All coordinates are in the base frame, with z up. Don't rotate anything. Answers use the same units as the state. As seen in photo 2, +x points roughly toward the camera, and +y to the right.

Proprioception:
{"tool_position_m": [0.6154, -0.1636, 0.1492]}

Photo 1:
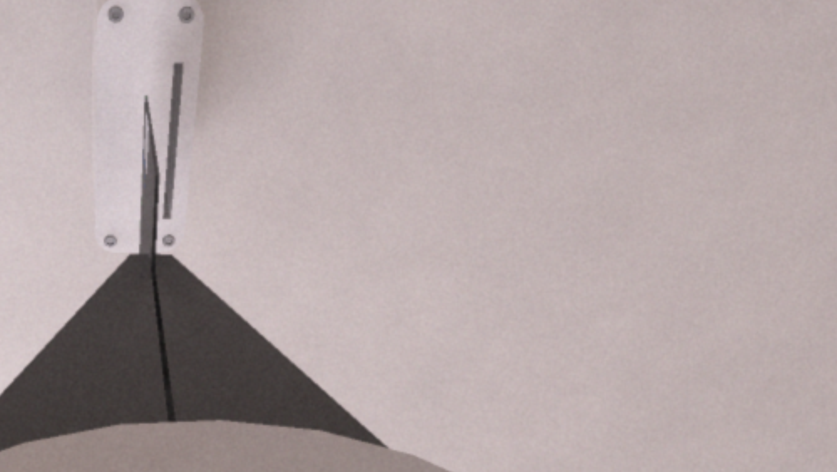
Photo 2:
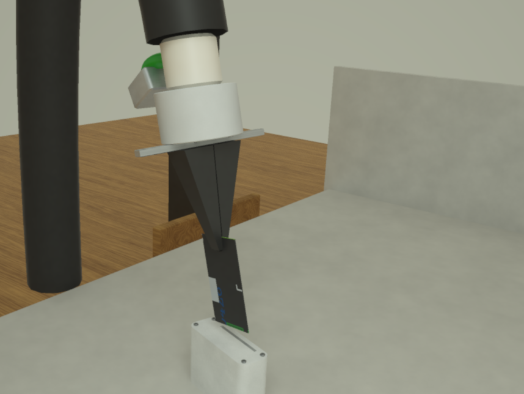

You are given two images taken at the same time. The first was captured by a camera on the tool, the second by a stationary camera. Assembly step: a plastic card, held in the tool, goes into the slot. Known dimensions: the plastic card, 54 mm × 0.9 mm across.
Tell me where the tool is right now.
[0.6154, -0.1636, 0.1492]
